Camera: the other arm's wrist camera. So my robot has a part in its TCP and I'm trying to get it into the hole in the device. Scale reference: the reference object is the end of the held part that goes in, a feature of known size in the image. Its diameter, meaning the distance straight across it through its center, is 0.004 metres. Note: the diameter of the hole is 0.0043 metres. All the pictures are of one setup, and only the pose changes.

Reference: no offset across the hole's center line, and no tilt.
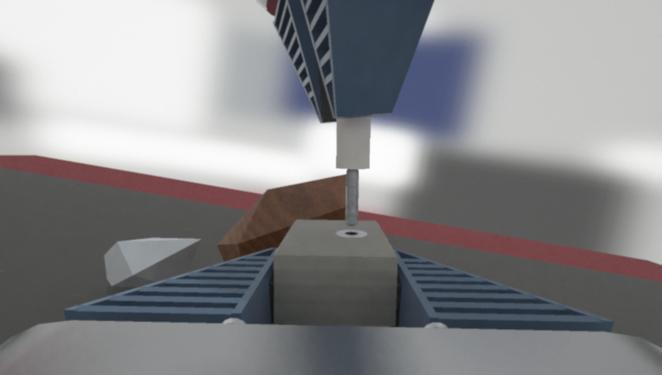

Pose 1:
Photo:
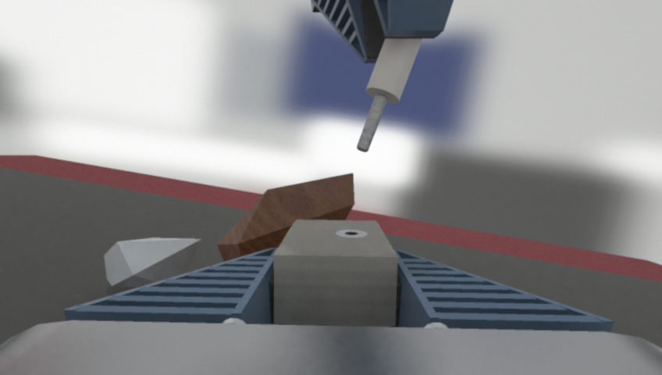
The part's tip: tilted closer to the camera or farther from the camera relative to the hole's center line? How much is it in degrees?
closer, 8 degrees
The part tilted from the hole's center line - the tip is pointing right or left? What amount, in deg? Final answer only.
left, 19 degrees
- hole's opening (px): [351, 233]
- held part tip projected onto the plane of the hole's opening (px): [359, 235]

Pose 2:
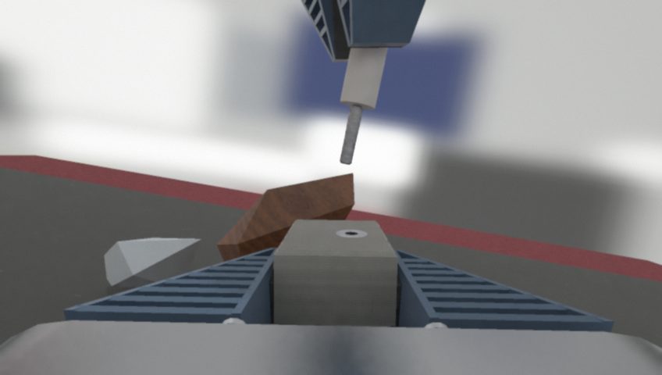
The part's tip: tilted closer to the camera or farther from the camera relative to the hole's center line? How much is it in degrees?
0 degrees
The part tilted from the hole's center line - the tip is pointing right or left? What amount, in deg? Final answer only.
left, 11 degrees
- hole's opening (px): [351, 233]
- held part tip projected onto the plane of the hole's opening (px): [343, 234]

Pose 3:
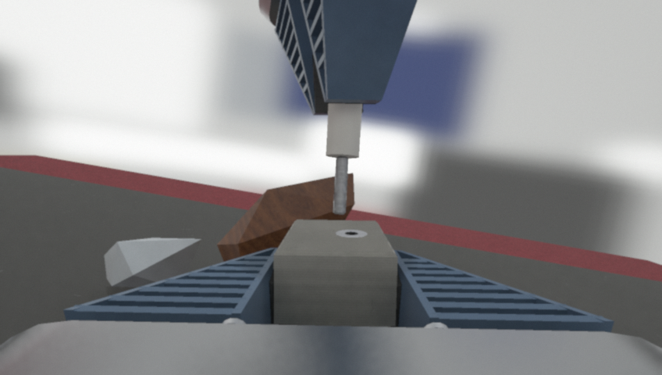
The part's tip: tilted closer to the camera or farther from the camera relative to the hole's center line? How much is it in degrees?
closer, 8 degrees
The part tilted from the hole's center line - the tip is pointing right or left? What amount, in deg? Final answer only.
left, 2 degrees
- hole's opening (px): [351, 233]
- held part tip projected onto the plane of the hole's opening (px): [338, 234]

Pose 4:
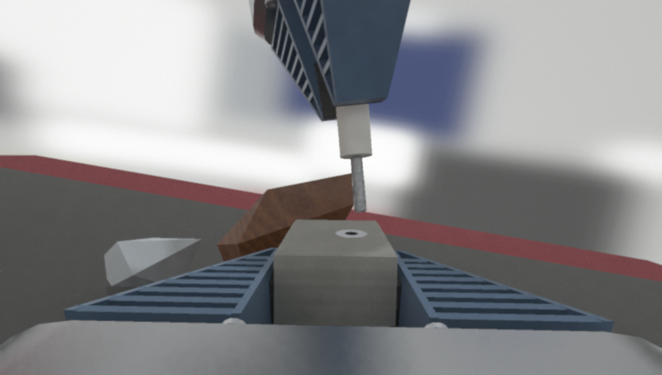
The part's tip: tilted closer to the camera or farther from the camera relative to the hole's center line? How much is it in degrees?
closer, 10 degrees
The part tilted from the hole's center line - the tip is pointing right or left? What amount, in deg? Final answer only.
right, 6 degrees
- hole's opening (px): [351, 233]
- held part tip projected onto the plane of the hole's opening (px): [360, 233]

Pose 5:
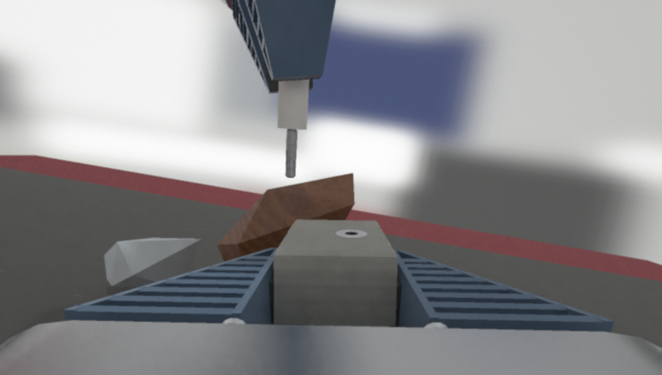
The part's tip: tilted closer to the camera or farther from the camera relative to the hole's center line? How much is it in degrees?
farther, 5 degrees
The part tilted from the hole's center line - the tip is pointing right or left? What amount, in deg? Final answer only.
left, 3 degrees
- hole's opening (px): [351, 233]
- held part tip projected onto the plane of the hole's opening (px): [290, 219]

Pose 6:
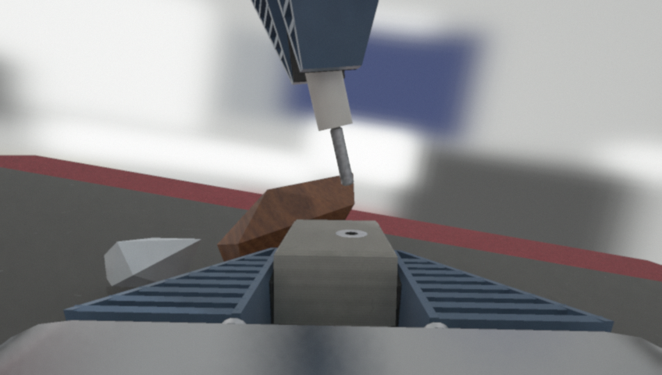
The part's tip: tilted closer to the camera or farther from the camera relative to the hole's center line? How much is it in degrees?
farther, 5 degrees
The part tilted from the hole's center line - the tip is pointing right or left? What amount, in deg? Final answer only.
right, 13 degrees
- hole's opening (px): [351, 233]
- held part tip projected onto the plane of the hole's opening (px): [347, 233]

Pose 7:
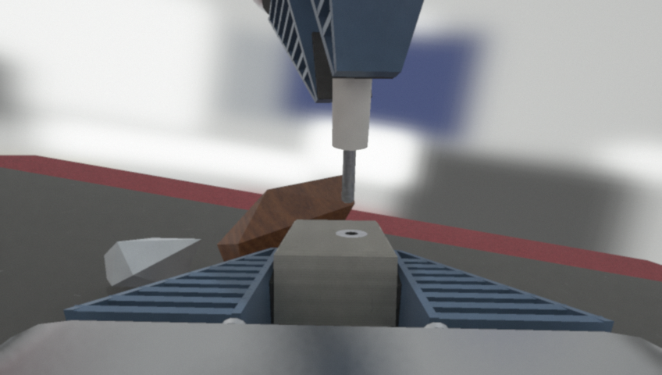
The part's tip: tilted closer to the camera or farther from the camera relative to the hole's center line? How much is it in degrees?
farther, 16 degrees
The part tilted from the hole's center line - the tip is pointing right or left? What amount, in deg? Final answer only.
left, 1 degree
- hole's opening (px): [351, 233]
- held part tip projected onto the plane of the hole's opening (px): [347, 233]
